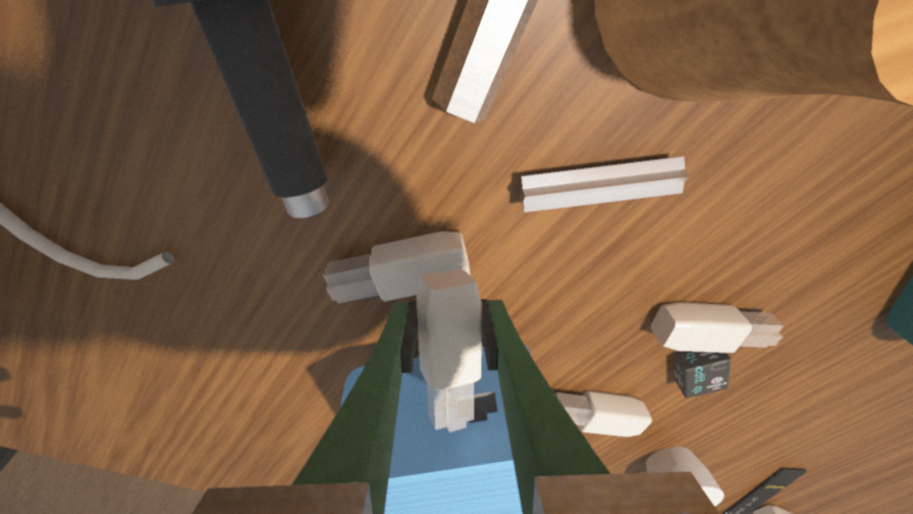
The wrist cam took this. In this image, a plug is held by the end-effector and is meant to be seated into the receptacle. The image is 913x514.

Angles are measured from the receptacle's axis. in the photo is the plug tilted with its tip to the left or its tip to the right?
left

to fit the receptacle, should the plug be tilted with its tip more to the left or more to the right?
right

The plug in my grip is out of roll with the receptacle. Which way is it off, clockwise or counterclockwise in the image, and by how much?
Counterclockwise, by 19°.

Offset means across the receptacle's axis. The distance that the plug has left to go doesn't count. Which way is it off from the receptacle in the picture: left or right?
Left

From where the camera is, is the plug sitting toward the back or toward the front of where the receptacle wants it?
front

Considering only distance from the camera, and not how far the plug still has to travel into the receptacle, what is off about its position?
It is too close to the camera

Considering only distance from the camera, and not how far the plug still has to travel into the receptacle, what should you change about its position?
Move it farther from the camera

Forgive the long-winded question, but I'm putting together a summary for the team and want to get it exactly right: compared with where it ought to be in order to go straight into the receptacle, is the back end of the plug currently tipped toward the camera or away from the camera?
Away

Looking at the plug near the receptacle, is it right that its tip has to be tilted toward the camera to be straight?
No
